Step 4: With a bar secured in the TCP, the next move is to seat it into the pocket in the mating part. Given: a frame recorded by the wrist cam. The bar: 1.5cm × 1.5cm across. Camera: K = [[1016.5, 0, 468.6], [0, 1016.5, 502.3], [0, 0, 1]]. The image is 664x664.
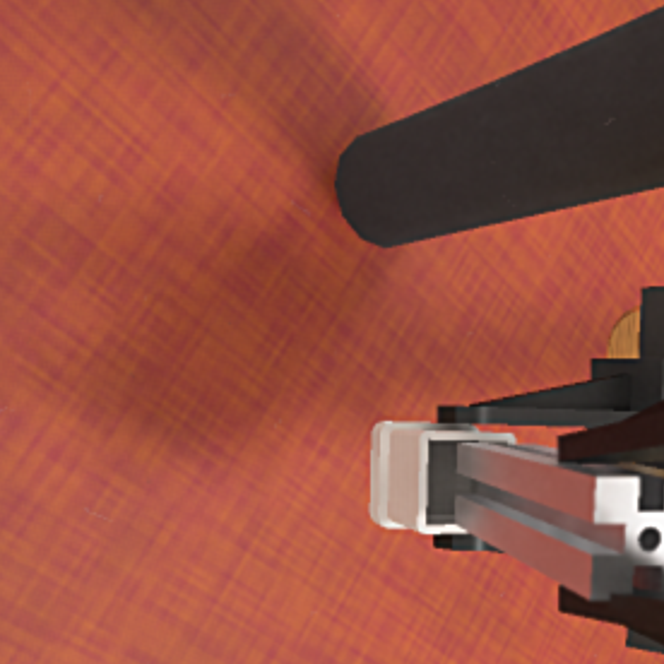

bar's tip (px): (495,484)
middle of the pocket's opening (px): (467,482)
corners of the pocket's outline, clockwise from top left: (428,439), (508,441), (505,524), (425,525)
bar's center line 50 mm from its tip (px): (602,522)
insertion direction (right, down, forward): [-0.34, -0.08, 0.94]
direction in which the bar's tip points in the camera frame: [-0.27, -0.12, 0.96]
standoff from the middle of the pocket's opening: 1.8 mm
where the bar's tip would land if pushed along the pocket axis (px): (491,483)
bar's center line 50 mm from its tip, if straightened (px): (626,507)

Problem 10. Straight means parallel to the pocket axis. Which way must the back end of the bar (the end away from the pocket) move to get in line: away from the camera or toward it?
Away from the camera

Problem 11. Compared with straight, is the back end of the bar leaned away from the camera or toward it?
Toward the camera

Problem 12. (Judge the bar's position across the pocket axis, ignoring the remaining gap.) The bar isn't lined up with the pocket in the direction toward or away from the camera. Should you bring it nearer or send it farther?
Nearer
